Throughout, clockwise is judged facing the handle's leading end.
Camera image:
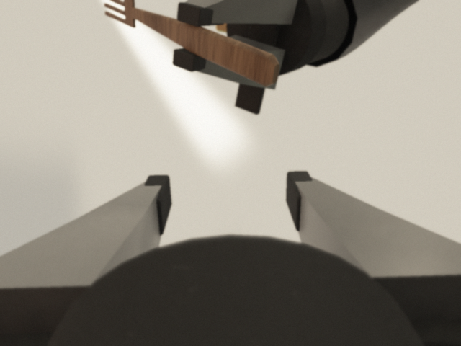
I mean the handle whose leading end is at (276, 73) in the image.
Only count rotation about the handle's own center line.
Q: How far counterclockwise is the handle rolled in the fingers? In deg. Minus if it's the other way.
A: 6
